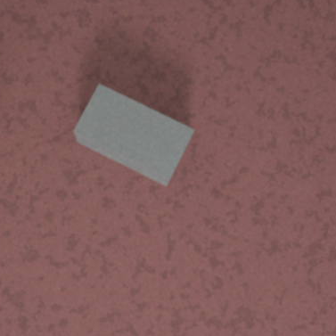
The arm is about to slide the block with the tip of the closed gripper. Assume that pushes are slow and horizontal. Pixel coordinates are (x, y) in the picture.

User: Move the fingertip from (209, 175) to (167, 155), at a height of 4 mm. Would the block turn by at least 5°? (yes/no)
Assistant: no
